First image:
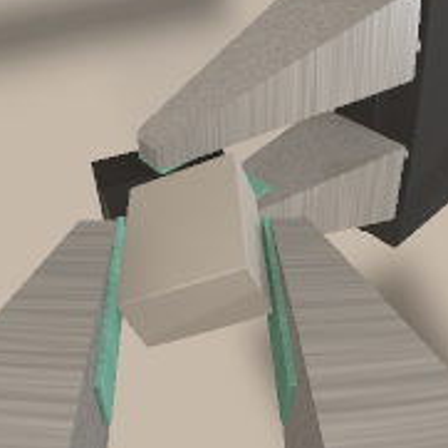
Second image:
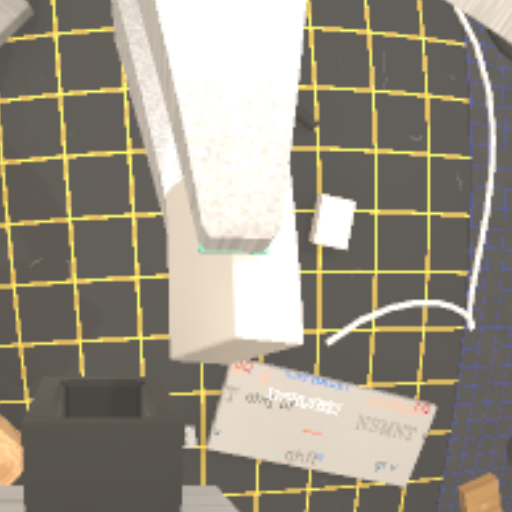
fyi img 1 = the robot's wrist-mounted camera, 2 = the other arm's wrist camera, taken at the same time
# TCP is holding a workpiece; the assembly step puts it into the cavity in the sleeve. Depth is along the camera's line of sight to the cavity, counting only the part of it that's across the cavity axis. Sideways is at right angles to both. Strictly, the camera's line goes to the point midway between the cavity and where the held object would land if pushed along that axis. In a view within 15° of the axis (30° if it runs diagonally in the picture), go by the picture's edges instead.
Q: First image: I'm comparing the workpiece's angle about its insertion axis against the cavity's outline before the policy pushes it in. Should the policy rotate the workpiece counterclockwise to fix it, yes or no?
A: No.
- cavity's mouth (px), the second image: (102, 396)
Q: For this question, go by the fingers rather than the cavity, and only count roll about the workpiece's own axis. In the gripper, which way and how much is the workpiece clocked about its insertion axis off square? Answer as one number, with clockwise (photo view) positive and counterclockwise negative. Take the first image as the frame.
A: -22.4°
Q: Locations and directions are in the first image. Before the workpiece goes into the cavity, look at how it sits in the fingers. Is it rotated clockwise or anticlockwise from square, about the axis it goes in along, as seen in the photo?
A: It's rotated anticlockwise from square.
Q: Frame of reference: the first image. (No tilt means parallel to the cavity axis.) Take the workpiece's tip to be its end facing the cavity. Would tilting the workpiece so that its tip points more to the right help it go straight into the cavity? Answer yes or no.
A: no
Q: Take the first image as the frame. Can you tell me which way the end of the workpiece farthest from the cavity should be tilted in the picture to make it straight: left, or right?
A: Right
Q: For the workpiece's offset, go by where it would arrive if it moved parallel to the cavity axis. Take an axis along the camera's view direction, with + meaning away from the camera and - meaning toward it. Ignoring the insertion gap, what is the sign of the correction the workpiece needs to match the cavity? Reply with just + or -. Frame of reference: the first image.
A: +
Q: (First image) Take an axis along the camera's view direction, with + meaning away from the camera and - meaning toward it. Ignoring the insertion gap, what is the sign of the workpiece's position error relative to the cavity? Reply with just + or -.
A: -
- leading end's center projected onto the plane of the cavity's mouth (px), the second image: (230, 396)
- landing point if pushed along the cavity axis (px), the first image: (182, 174)
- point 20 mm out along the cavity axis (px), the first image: (227, 319)
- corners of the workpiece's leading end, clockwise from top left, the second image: (168, 361), (236, 337), (305, 344), (229, 364)
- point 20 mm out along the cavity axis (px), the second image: (102, 243)
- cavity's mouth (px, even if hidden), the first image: (189, 246)
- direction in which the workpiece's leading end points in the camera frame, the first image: [0.00, -0.53, 0.85]
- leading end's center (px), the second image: (232, 353)
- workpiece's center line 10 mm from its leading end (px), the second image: (229, 280)
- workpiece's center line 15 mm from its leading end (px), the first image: (193, 253)
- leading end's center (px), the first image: (193, 192)
